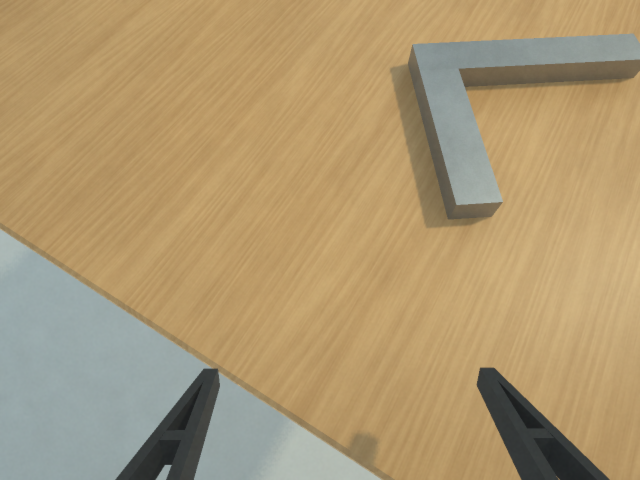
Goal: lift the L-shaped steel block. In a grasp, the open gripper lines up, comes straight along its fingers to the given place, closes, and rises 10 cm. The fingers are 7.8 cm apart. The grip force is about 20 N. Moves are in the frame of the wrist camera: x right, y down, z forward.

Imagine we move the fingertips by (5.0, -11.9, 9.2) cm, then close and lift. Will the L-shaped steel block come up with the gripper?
Yes.

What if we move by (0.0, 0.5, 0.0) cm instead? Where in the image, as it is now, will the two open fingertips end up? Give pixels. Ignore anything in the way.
(219, 395) and (478, 394)

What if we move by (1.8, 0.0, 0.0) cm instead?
(277, 377) and (536, 376)

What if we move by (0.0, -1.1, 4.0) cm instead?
(243, 314) and (438, 314)

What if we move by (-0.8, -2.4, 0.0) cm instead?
(191, 298) and (450, 298)
